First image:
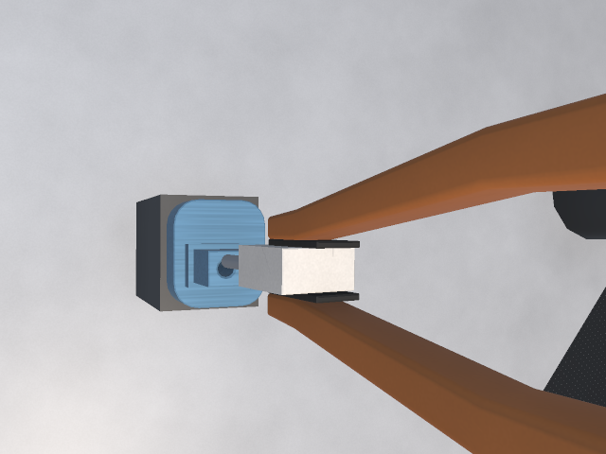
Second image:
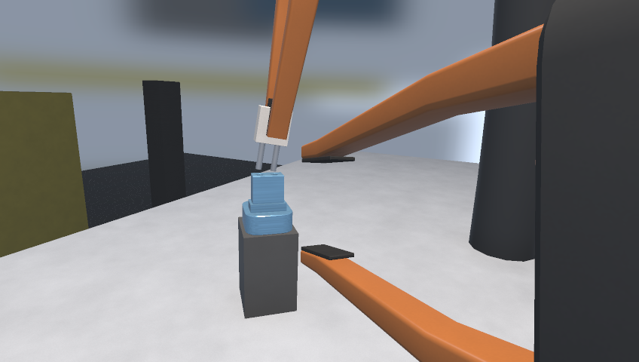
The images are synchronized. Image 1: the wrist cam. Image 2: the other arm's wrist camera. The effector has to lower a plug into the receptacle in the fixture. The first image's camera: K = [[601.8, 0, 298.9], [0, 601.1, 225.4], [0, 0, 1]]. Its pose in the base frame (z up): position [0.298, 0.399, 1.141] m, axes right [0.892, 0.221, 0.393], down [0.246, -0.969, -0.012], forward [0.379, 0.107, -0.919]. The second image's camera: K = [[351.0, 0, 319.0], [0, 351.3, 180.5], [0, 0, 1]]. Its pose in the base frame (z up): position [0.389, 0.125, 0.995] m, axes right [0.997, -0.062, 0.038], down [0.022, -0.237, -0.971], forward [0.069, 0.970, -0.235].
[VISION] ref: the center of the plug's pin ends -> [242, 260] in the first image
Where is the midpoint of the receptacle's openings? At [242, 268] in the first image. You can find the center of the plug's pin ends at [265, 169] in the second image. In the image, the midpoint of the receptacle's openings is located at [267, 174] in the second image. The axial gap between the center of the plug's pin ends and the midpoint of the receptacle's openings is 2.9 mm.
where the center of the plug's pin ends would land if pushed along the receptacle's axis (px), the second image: [265, 173]
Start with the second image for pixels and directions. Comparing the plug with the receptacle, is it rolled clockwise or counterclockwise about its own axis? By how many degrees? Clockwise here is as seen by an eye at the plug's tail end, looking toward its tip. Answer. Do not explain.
0°
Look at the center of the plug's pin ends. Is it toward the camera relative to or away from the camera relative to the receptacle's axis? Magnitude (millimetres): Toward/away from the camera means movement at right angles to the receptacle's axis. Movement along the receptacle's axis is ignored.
away, 3 mm
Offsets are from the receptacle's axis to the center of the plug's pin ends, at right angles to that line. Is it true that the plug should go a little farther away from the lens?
No
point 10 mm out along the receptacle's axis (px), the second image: [267, 161]
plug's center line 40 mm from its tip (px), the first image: [302, 268]
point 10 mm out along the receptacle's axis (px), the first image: [251, 269]
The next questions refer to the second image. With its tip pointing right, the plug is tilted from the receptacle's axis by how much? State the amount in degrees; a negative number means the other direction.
-9
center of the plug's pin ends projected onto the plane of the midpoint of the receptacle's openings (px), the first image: [240, 260]
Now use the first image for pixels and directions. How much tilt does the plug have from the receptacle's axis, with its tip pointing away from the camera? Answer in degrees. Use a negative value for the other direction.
-9
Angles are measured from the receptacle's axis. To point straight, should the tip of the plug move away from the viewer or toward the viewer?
away
